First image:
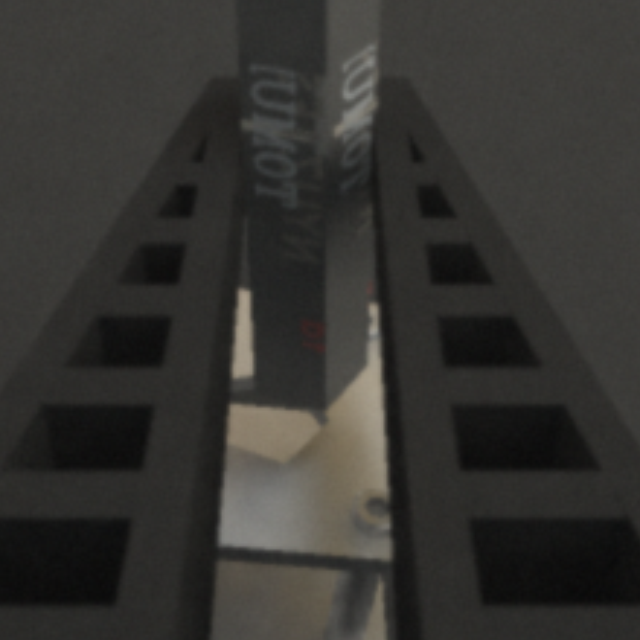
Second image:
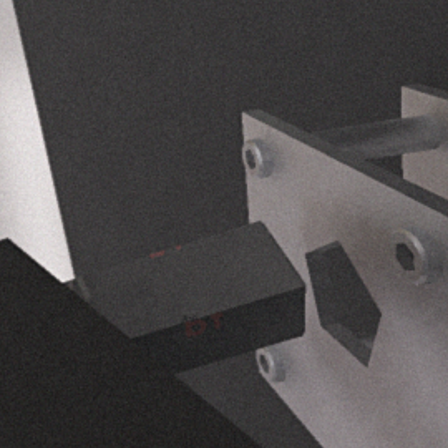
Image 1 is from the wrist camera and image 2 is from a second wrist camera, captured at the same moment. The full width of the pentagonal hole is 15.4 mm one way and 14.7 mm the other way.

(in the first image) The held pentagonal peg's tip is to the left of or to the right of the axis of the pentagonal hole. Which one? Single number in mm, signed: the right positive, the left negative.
+3.9

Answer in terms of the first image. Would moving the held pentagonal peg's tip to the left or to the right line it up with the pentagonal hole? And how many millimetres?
left, 3.9 mm

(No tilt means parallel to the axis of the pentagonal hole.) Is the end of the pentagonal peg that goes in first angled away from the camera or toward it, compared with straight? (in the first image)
away

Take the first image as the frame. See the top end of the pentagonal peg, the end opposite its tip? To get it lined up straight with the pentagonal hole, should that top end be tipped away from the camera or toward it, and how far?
Away from the camera, 4 degrees.

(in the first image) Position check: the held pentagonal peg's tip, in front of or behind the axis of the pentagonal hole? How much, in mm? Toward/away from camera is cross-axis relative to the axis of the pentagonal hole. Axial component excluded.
behind, 1.7 mm

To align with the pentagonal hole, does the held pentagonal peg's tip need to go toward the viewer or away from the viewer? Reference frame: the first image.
toward

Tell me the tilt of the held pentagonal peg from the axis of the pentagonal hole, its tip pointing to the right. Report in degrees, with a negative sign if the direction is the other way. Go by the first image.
+8

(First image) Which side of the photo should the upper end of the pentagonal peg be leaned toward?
The right.
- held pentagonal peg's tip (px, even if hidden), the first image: (306, 368)
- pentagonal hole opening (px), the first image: (266, 413)
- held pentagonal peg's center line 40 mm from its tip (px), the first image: (303, 95)
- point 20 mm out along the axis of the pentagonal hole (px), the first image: (287, 289)
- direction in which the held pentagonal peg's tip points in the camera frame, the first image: [0.00, 0.85, 0.53]
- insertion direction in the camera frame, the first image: [-0.15, 0.87, 0.48]
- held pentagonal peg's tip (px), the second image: (275, 273)
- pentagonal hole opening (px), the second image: (340, 299)
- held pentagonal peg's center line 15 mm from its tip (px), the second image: (159, 308)
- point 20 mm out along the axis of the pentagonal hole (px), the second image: (176, 321)
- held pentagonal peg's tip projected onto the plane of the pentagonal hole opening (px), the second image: (333, 265)
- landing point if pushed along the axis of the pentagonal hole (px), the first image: (298, 408)

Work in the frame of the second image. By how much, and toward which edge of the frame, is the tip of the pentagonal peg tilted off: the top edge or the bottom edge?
9° toward the top edge

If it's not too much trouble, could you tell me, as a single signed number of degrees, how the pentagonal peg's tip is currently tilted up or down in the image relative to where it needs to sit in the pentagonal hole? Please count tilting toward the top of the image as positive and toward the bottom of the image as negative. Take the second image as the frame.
+9°
